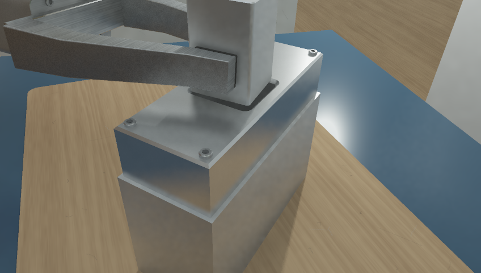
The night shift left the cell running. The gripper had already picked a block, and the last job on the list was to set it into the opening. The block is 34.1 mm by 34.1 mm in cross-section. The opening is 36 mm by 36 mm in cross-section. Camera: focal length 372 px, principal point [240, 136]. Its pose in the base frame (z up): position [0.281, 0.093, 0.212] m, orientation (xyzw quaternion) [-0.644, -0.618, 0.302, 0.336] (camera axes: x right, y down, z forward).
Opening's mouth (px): [234, 86]
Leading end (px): [232, 85]
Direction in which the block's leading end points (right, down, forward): [-0.03, 0.81, 0.59]
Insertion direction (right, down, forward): [-0.03, 0.81, 0.59]
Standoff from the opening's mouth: 1.0 mm
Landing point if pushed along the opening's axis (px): [232, 86]
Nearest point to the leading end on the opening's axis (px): [234, 84]

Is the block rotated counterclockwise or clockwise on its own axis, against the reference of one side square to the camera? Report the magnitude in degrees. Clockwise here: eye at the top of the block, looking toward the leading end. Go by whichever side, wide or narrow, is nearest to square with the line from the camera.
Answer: Clockwise, 24.6°

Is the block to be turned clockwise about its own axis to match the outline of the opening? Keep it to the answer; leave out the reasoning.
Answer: Yes

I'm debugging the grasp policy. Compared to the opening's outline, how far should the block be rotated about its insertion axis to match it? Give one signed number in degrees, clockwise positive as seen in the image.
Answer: 6.0°

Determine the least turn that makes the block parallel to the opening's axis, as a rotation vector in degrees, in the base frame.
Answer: [0, 0, 0]

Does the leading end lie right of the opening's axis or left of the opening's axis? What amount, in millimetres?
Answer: Left, 1.0 mm

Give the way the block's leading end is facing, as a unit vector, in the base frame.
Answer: [0.00, 0.00, -1.00]

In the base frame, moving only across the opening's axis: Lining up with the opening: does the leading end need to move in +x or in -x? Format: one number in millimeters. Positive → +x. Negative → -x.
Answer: -0.7

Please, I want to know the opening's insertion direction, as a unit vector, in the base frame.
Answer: [0.00, 0.00, -1.00]
